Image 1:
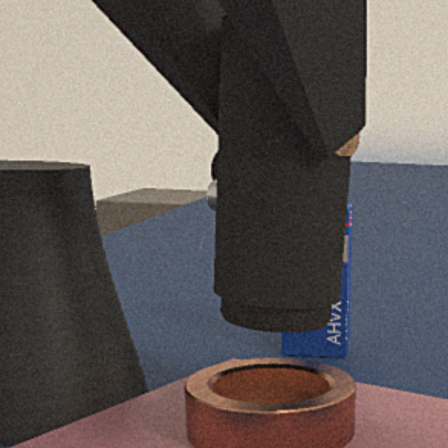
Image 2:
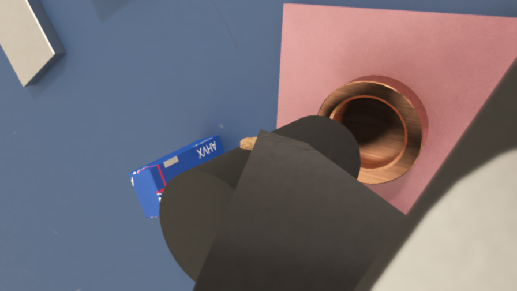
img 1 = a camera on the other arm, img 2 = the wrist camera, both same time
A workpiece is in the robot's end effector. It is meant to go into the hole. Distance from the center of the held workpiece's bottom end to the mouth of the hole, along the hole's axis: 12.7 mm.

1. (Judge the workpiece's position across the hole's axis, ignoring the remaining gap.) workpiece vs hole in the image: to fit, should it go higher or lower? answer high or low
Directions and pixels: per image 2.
high

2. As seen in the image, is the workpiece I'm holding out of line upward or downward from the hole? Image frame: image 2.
downward

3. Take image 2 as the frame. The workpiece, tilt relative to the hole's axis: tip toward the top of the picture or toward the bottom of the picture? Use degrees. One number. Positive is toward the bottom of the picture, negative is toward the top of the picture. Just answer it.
3

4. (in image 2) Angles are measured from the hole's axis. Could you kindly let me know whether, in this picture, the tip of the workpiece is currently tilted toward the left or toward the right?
The tip is tilted toward the right.
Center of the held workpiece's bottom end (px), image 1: (276, 319)
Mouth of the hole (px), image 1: (271, 382)
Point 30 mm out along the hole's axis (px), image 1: (270, 259)
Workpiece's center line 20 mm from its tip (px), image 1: (280, 239)
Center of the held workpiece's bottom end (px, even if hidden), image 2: (325, 152)
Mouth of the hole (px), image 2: (365, 134)
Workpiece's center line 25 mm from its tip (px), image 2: (294, 174)
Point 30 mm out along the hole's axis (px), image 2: (338, 162)
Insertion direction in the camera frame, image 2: [0.51, -0.32, 0.80]
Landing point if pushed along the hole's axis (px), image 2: (337, 142)
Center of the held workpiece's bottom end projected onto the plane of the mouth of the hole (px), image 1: (276, 367)

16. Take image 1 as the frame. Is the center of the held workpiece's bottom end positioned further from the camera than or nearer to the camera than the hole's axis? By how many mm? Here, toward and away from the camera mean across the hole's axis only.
11.9 mm further

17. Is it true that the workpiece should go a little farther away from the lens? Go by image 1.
No
